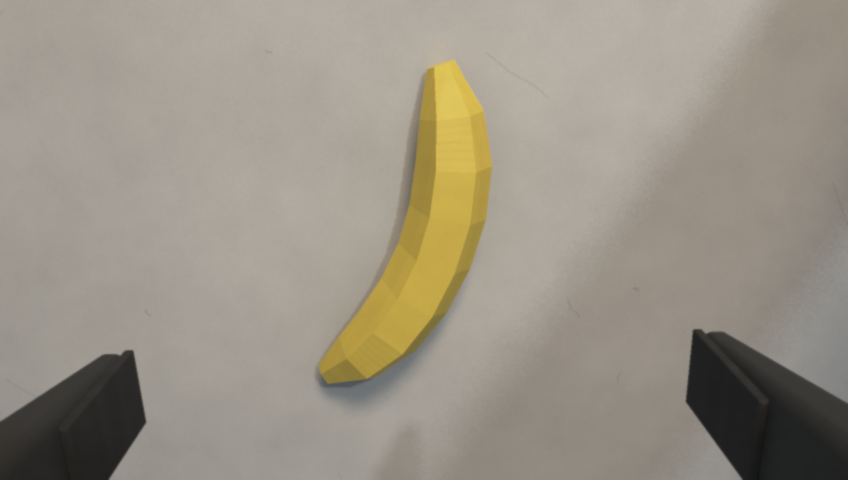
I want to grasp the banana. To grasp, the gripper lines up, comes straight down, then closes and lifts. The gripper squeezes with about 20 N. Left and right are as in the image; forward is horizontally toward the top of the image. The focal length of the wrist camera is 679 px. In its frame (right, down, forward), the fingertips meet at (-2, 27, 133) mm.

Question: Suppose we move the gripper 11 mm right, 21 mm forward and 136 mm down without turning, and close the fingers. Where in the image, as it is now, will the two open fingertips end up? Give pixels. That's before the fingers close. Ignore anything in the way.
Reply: (300, 152) and (583, 142)

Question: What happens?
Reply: It's held firmly, and lifts cleanly.

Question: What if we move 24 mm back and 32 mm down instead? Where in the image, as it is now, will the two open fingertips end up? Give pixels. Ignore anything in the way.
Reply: (200, 405) and (627, 389)

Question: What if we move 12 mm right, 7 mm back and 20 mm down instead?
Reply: (232, 366) and (702, 349)

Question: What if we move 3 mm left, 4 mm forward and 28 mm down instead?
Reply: (169, 310) and (629, 294)

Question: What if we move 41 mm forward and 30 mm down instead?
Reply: (168, 148) and (657, 131)
